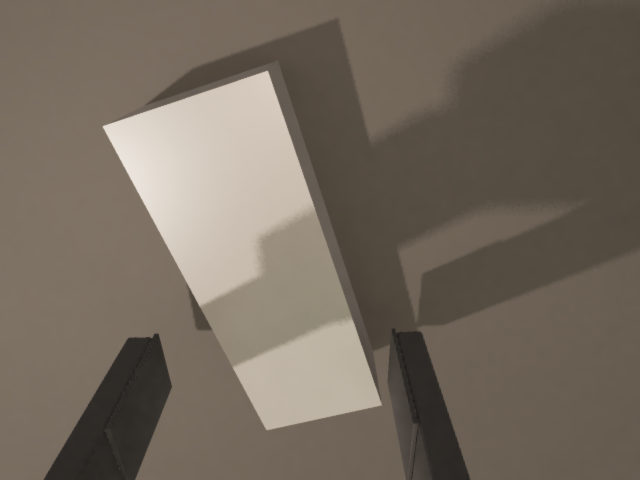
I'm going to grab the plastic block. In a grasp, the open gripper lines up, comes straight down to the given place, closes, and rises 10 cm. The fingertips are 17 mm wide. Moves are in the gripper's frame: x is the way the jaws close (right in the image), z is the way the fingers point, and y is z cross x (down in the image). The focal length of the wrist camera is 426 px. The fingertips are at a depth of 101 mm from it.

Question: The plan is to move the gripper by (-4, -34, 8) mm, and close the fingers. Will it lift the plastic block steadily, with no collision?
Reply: Yes.

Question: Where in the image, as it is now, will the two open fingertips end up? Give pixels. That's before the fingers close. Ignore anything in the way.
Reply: (128, 215) and (372, 209)

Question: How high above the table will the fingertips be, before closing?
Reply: 7 mm
